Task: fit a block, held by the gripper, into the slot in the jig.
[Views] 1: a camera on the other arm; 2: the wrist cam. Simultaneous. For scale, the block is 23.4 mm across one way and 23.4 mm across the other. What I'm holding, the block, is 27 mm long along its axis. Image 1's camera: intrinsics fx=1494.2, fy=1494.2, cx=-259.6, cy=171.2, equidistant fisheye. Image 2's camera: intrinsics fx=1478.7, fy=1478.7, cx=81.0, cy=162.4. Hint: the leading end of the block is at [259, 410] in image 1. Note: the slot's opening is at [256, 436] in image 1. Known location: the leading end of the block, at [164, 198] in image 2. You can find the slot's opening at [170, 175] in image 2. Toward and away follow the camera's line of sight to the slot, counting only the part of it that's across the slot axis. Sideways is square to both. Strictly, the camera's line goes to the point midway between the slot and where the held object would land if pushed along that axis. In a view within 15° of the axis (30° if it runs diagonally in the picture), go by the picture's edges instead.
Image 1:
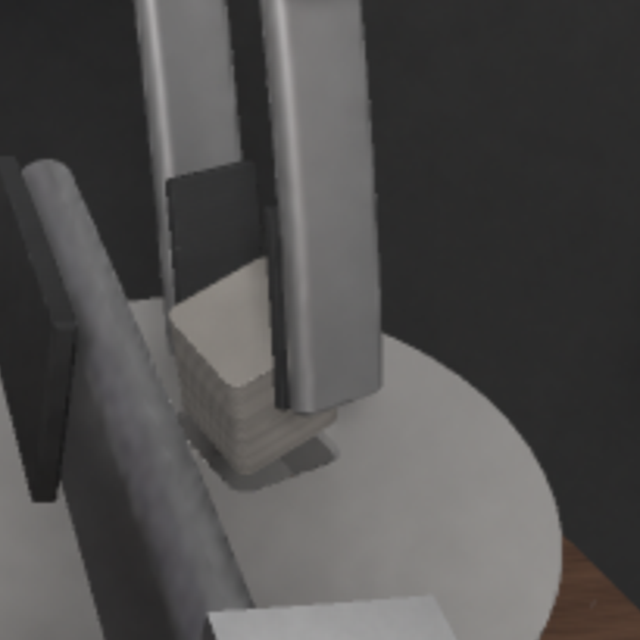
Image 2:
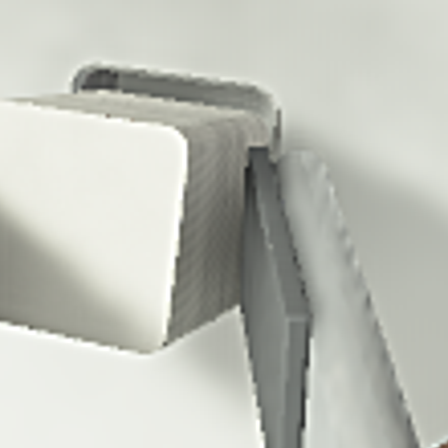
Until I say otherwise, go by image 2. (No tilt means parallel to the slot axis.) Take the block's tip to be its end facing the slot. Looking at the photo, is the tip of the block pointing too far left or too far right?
It's pointing too far right.
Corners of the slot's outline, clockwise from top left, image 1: [173, 417], [272, 385], [340, 455], [238, 491]
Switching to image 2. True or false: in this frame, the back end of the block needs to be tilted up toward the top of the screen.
False
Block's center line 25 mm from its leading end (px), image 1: [251, 326]
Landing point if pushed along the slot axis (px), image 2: [178, 179]
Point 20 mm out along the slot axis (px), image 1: [271, 355]
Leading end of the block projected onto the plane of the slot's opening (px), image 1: [255, 432]
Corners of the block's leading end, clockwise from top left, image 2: [86, 87], [271, 115], [245, 312], [65, 275]
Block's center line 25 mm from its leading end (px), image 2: [78, 223]
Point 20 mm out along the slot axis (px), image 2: [117, 245]
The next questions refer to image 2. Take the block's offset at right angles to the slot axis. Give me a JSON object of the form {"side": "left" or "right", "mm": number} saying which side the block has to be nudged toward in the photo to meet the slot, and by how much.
{"side": "left", "mm": 1.0}
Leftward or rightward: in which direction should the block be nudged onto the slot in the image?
Leftward
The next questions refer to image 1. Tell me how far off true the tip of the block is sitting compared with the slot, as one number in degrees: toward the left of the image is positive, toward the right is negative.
-9.5°
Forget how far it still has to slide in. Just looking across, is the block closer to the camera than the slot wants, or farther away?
farther away
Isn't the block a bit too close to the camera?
No
